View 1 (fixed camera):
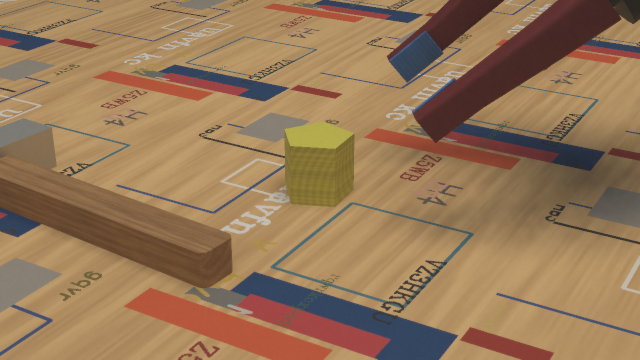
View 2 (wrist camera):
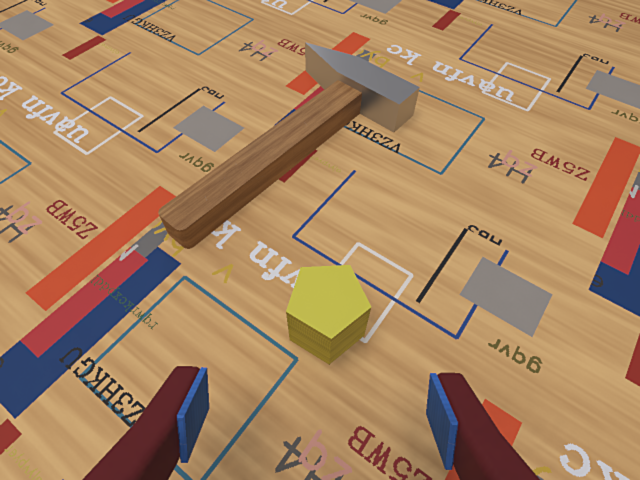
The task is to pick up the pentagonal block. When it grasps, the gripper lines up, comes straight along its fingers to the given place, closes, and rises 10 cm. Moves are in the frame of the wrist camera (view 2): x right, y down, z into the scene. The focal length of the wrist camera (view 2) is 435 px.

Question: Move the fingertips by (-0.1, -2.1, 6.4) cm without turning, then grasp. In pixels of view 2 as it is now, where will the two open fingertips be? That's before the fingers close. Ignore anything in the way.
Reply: (240, 299) and (393, 303)

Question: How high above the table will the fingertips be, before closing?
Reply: 1.5 cm

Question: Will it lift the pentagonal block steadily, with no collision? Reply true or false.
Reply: true

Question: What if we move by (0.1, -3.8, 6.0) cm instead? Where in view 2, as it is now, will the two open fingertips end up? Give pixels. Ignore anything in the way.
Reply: (242, 267) and (398, 271)
